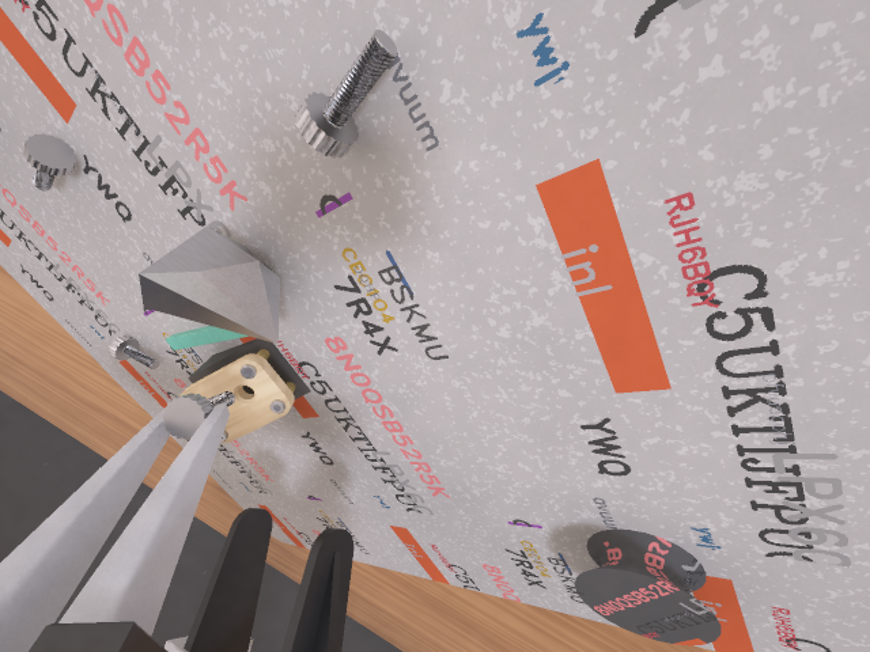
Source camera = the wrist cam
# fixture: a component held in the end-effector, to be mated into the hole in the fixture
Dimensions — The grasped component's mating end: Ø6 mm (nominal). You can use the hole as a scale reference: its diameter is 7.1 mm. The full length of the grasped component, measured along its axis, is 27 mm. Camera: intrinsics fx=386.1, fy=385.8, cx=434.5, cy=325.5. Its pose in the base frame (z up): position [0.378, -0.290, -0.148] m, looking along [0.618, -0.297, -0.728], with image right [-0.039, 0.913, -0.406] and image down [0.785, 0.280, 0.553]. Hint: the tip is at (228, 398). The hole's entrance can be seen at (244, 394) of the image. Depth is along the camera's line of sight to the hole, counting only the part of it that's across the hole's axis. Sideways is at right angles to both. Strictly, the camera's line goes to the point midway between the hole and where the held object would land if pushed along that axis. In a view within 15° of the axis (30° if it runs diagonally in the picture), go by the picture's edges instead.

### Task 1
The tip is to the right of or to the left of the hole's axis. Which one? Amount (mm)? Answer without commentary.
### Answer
4.1 mm left

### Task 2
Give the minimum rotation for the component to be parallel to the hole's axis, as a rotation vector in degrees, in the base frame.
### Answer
[-2, 18, -8]

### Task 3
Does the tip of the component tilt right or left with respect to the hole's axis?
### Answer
right

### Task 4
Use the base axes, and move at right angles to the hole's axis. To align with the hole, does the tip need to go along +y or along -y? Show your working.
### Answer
Move right ≈ 4.1 mm, along [0.62, 0.77, -0.16]
Move to the far side ≈ 2.9 mm, along [0.74, -0.50, 0.45]
y: 4.1 × 0.77 + 2.9 × -0.5 = 1.7 mm
Answer: +y

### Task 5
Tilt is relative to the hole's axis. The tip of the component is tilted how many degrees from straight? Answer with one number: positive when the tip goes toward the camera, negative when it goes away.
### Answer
-14°

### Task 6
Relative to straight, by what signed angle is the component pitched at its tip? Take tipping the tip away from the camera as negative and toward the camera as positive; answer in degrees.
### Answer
-14°

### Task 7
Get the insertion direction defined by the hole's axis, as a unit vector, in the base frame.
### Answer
[0.26, -0.39, -0.88]

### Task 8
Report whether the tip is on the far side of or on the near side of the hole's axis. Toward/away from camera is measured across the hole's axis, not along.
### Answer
near side

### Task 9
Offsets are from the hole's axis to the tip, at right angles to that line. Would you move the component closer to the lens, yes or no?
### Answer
No

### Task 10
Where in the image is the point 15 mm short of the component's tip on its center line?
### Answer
(206, 408)

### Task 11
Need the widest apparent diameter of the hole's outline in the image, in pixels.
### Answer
17

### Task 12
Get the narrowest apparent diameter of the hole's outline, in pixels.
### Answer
13

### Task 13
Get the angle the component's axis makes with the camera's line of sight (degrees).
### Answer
31

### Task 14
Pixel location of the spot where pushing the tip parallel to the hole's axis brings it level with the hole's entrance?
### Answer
(240, 384)

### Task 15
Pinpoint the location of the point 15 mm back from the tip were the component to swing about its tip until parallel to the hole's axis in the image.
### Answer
(208, 421)

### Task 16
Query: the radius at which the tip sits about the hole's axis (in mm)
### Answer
5.1
